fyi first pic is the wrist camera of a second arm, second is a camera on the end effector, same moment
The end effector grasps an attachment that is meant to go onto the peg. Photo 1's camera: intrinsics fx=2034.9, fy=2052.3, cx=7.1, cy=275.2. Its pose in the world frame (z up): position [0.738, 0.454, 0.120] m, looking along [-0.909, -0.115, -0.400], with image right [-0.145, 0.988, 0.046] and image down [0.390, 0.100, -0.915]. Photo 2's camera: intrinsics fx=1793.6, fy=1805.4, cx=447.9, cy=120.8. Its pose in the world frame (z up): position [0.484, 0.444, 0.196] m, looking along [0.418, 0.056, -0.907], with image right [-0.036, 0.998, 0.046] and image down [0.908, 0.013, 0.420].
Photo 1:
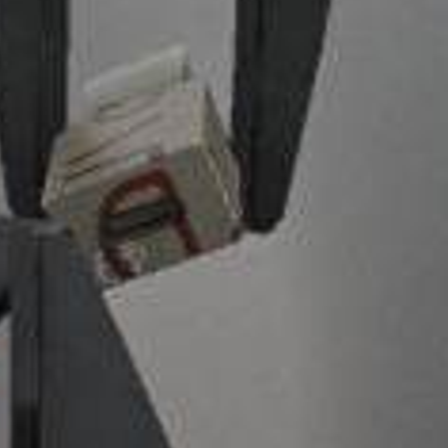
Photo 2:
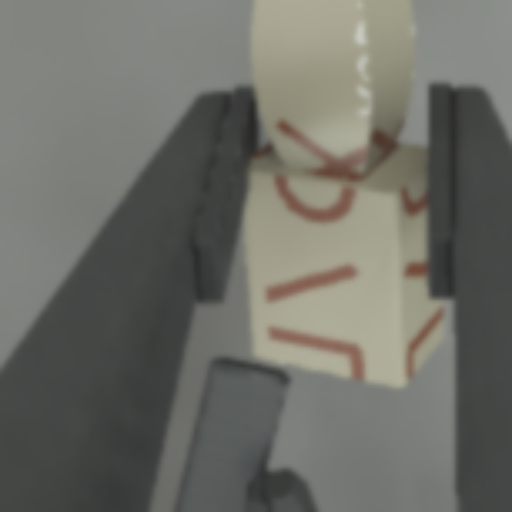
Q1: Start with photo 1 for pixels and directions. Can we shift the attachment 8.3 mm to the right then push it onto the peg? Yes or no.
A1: No. That move goes the wrong way. Swing the attachment's back end 16° to the right, pivoting on its leading end. Turn it 23° anticlockwise, as seen from its back end. Shift the attachment 8.3 mm to the left. Then push it straight on.

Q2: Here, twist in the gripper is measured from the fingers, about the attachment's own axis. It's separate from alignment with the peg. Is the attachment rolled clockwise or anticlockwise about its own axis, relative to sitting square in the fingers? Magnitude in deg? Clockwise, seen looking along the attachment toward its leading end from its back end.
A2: 23° clockwise
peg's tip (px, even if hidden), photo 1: [34, 229]
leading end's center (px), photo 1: [141, 220]
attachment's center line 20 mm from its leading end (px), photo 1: [147, 147]
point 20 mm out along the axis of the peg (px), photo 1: [107, 154]
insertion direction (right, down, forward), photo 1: [-0.36, 0.37, -0.85]
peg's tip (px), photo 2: [251, 366]
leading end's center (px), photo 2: [349, 347]
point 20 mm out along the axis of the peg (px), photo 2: [299, 181]
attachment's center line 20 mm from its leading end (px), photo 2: [339, 150]
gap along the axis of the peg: 4.5 mm
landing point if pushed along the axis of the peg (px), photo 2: [338, 387]
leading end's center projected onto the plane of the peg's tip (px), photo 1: [125, 239]
